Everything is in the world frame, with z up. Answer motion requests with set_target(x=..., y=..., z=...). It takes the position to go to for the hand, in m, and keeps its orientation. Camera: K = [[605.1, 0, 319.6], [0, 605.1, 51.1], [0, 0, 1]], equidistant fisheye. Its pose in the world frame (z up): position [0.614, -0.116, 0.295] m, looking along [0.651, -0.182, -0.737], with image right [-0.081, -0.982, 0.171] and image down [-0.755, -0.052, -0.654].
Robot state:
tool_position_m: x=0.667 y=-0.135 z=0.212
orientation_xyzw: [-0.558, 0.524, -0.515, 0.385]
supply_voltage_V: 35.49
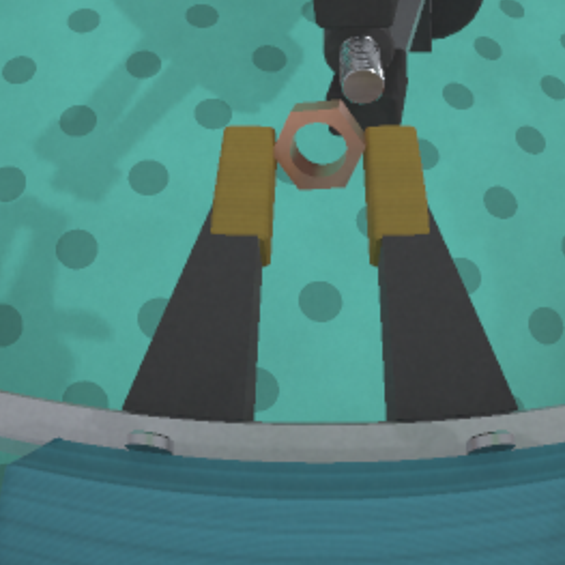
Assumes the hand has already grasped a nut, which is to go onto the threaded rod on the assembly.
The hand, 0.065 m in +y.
set_target(x=0.667, y=-0.070, z=0.212)

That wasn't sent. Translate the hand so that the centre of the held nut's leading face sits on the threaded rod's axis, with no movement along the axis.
set_target(x=0.667, y=-0.142, z=0.216)

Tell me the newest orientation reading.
[-0.558, 0.524, -0.515, 0.385]
